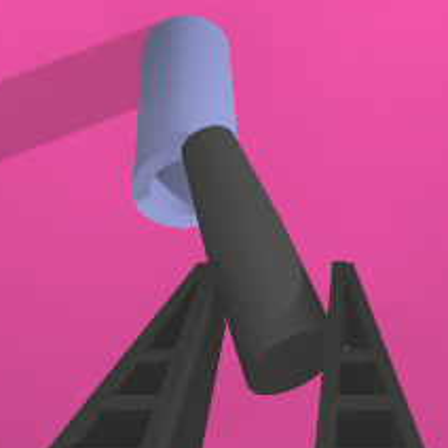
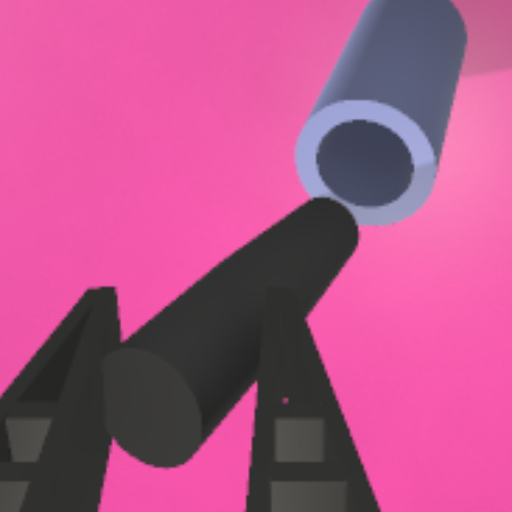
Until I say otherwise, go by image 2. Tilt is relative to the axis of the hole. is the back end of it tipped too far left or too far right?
left
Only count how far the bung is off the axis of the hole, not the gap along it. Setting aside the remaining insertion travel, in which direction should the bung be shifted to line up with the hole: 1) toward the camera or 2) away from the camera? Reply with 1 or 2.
1
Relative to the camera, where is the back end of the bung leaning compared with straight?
Toward the camera
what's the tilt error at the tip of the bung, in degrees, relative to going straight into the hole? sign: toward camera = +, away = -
-2°
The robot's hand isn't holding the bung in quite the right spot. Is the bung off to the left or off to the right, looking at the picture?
It's off to the left.
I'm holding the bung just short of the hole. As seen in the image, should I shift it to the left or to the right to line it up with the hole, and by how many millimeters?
To the right, 1.4 mm
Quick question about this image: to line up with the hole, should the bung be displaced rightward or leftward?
It should be displaced rightward.
